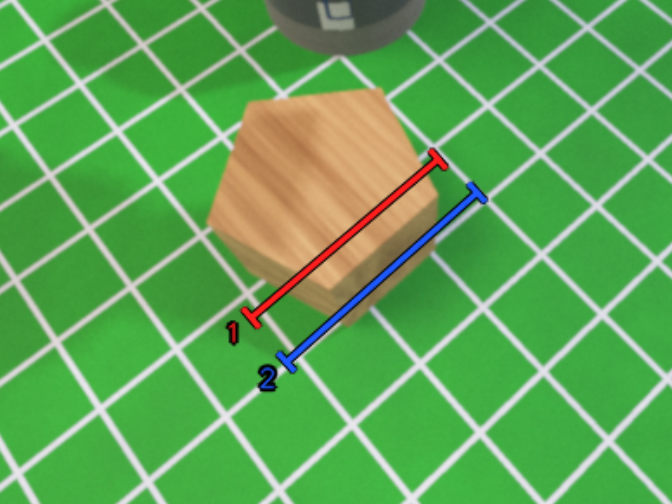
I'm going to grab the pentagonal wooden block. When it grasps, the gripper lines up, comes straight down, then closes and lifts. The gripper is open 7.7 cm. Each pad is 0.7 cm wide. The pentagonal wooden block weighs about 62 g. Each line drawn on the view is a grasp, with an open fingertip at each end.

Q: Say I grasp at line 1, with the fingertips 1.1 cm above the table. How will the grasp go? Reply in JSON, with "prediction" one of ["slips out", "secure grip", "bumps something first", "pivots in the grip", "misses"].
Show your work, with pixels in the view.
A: Open fingertips: [251, 317] and [438, 159]
Way in: clear.
The fingers overlap it by 3.2 cm from their tips.
Width at the pads: 5.1 cm
Once gripped, the pads press on it about 20° from head-on.
Weight: about 62 g
Center of mass: [332, 207], 0.6 cm horizontally from the middle of where it's gripped
The pads can hold that.
Answer: {"prediction": "secure grip"}
